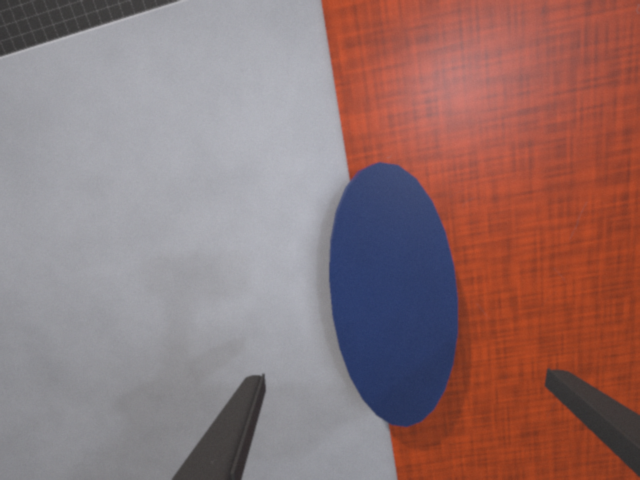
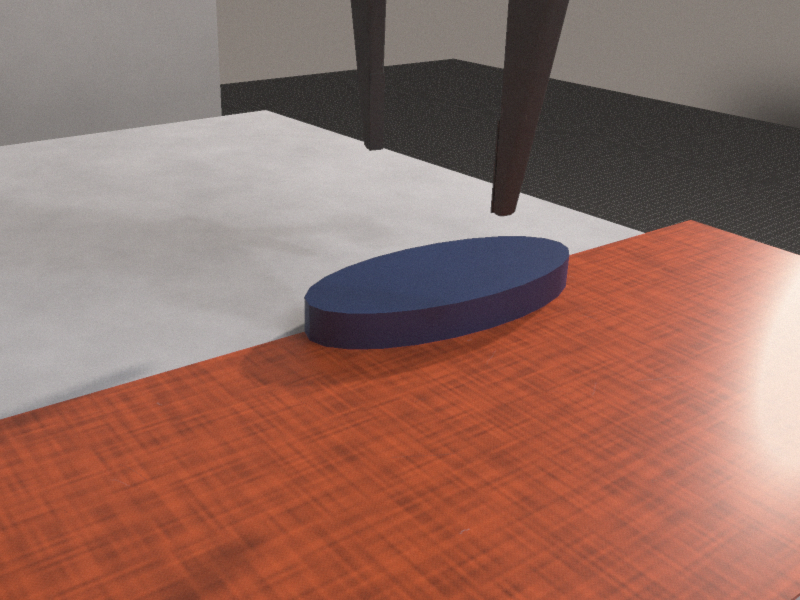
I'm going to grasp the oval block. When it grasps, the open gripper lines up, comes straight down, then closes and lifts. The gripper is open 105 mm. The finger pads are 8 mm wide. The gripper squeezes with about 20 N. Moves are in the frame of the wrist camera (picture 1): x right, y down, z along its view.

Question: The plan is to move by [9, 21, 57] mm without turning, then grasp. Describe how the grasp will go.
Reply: It's held firmly, and lifts cleanly.

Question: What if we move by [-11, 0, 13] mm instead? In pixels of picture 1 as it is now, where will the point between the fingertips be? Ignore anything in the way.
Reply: [369, 364]

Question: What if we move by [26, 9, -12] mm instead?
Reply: [490, 424]
